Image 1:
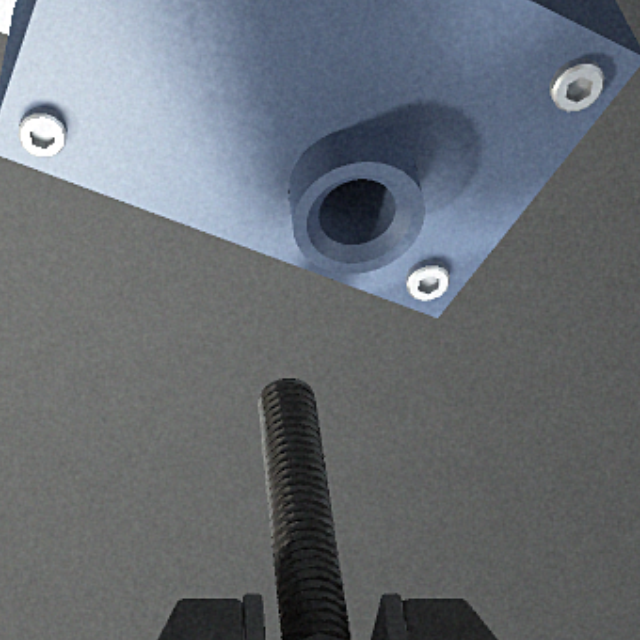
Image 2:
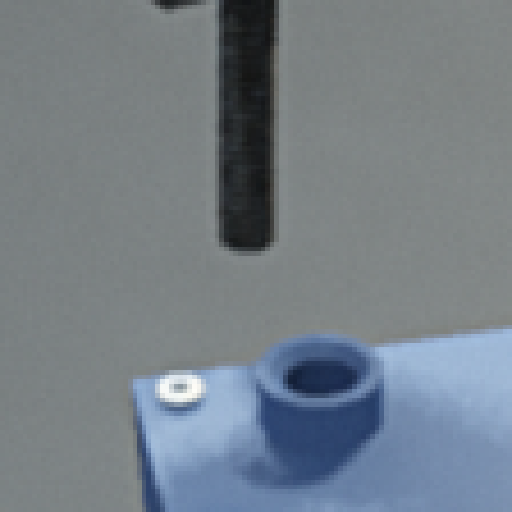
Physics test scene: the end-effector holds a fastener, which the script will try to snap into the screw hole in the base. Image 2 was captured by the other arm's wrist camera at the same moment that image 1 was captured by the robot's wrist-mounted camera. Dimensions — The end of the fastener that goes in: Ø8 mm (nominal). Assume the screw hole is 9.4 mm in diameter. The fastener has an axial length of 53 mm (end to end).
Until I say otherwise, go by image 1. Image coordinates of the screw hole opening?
(358, 220)
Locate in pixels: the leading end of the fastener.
(286, 398)
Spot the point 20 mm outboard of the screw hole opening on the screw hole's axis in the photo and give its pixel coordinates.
(378, 329)
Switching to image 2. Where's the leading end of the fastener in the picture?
(247, 238)
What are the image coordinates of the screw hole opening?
(320, 368)
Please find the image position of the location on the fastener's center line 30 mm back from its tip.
(246, 41)
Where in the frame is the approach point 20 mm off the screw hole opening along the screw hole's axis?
(315, 231)
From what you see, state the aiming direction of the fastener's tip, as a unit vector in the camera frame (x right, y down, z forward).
[-0.09, 0.77, 0.63]
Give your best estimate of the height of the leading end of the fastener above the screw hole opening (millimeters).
3.9 mm
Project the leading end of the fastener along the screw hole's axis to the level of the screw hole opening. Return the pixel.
(248, 263)
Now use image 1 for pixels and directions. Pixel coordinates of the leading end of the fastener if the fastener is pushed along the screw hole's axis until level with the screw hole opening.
(284, 379)
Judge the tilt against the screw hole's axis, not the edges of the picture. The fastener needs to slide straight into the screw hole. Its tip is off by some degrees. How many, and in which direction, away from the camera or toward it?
5 degrees, away from the camera.
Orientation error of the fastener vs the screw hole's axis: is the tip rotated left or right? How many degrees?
Left, 1°
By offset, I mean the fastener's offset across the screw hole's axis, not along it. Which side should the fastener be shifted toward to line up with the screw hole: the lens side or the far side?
the lens side
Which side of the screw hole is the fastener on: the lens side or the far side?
the far side
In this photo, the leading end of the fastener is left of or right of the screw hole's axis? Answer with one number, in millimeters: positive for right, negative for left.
-12.1
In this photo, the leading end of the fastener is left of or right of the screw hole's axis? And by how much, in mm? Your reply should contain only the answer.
Left, 12.1 mm
